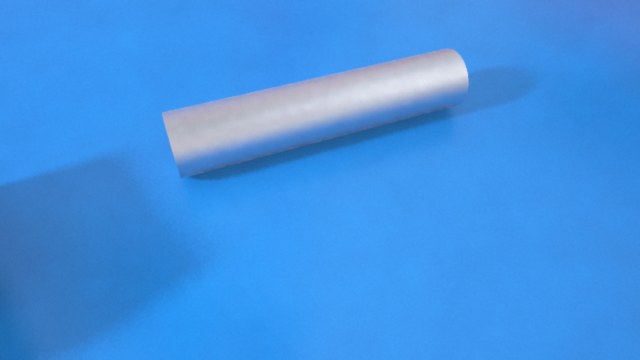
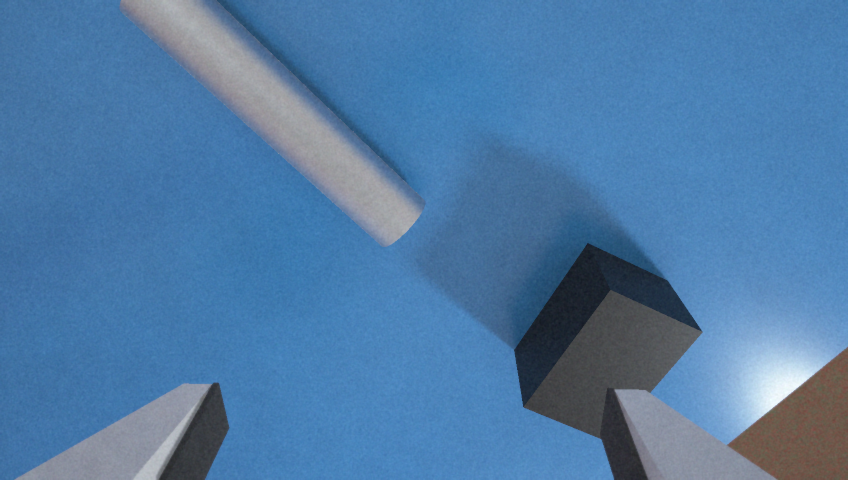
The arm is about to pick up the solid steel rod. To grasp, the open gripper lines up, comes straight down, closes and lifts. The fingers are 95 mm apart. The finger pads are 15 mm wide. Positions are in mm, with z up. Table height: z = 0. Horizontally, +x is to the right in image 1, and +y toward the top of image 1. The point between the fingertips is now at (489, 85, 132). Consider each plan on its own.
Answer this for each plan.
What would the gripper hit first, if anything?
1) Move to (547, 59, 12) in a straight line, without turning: The solid steel rod
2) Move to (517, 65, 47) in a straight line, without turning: Nothing
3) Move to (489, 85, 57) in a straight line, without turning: Nothing
